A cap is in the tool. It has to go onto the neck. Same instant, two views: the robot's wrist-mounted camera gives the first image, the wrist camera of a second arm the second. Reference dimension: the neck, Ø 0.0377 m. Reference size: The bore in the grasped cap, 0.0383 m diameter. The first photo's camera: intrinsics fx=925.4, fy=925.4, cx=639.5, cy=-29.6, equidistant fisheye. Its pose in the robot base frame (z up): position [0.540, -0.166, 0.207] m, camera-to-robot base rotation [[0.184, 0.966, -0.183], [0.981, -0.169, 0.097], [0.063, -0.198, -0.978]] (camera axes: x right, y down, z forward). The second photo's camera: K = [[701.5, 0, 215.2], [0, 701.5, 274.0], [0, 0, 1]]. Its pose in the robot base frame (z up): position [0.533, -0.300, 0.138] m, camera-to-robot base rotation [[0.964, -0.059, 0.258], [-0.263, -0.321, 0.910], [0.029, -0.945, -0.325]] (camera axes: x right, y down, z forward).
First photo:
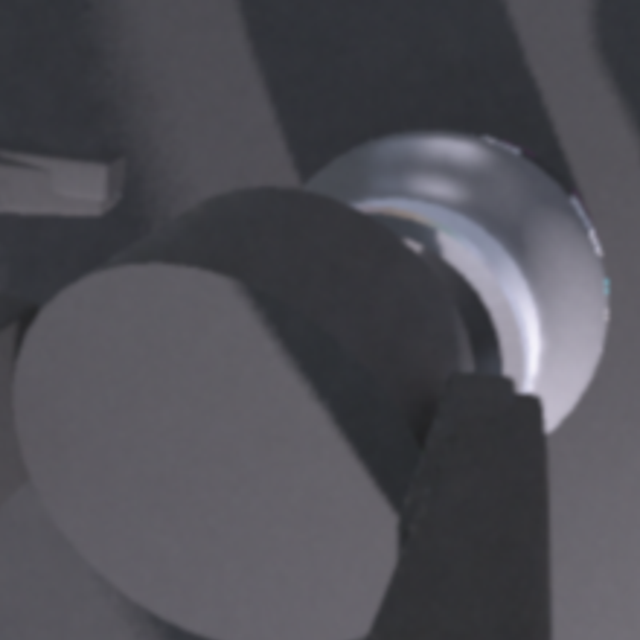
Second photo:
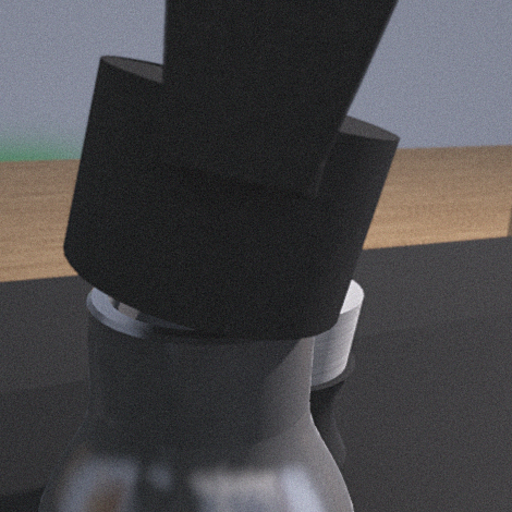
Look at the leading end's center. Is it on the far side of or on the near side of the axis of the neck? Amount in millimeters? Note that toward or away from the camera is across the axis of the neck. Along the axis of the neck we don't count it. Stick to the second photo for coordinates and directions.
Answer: near side, 8 mm

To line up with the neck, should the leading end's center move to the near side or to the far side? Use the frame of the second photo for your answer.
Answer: far side

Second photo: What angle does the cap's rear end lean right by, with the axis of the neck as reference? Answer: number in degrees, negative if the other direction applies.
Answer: 12.9

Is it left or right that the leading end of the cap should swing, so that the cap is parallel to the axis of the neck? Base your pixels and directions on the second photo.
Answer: right
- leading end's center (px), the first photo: (295, 360)
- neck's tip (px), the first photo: (375, 359)
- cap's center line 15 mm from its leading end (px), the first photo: (251, 419)
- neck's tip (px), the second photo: (202, 293)
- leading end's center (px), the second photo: (203, 274)
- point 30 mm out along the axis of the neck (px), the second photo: (206, 107)
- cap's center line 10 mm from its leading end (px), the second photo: (220, 212)
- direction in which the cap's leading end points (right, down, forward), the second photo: [-0.25, 0.91, 0.32]
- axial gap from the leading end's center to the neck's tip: 6 mm
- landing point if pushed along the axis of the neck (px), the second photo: (202, 312)
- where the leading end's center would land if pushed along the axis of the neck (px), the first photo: (309, 350)
